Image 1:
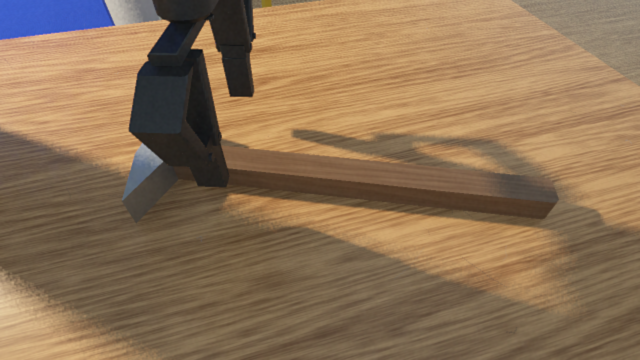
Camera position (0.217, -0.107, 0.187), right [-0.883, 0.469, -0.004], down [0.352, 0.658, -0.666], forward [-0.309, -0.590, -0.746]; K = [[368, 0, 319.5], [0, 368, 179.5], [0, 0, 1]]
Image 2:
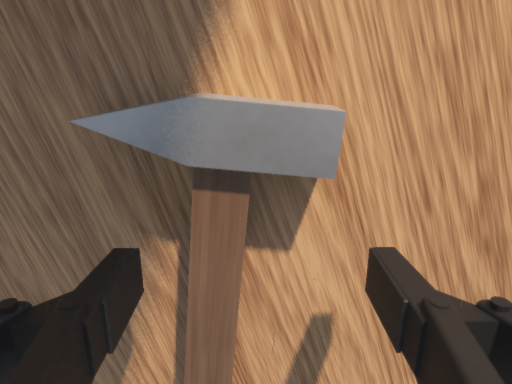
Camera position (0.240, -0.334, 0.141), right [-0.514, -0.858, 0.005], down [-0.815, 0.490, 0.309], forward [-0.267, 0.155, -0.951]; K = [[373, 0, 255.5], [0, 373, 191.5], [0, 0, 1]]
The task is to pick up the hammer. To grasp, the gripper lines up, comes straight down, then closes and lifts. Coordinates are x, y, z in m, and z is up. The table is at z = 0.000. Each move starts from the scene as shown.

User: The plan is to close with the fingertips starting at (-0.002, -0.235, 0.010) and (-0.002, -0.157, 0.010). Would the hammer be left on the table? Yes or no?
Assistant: Yes

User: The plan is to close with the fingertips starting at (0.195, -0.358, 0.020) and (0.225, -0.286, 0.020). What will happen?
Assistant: It slips out as the fingers close.

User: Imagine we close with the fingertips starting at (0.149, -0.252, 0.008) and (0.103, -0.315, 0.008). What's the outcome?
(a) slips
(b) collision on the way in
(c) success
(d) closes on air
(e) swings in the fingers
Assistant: b

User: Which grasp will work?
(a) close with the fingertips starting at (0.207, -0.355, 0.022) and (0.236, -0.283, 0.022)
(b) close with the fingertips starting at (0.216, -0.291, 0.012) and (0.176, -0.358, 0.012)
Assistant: (b)

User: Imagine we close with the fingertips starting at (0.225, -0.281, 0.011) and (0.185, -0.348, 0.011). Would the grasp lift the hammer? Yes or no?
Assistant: Yes

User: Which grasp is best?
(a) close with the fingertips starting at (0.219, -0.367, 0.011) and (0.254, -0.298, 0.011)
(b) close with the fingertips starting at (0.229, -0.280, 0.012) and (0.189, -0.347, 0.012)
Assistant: (b)

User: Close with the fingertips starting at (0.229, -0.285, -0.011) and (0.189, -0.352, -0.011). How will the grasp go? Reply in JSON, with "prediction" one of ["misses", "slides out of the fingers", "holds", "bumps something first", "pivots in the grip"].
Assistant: {"prediction": "bumps something first"}
